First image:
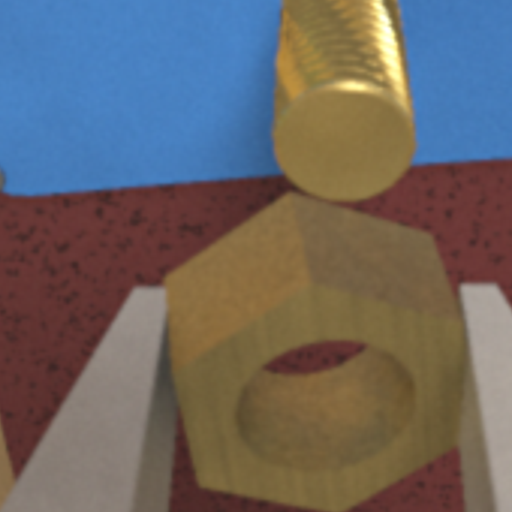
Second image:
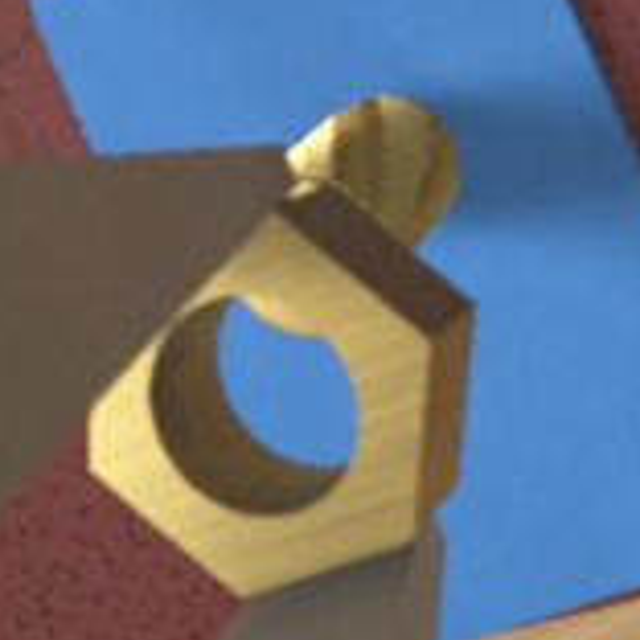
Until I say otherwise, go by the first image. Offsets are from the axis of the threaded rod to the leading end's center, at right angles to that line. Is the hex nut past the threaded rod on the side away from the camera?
Yes

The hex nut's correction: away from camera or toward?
Toward the camera.

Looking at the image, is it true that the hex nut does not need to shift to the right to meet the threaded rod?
No

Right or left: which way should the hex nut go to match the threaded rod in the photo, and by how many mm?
Right, 5 mm

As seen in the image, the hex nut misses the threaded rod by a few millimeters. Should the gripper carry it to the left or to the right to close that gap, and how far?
To the right, 5 mm

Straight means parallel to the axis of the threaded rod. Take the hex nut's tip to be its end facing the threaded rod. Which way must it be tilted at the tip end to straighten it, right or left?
right

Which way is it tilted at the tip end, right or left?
left

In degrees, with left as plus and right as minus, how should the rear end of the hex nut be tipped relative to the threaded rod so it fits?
+8°
